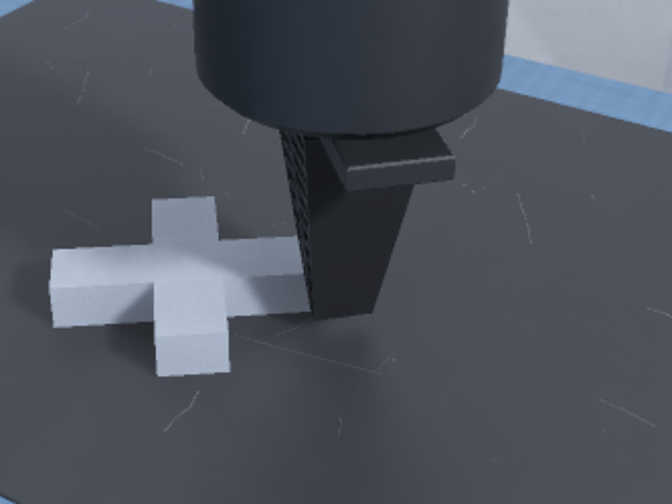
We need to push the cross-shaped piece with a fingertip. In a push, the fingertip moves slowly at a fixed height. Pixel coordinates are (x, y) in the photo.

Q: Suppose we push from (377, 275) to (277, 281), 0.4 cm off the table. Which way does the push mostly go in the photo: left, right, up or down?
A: left

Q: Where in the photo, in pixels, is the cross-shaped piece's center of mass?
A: (187, 280)

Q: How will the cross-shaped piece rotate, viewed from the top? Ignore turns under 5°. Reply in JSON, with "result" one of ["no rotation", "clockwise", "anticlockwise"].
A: {"result": "no rotation"}
